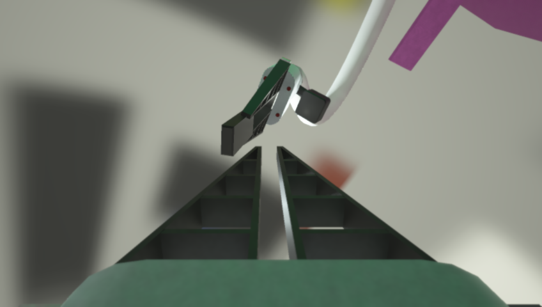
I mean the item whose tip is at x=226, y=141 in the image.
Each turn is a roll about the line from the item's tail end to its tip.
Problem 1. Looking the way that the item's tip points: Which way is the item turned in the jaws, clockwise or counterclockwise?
clockwise
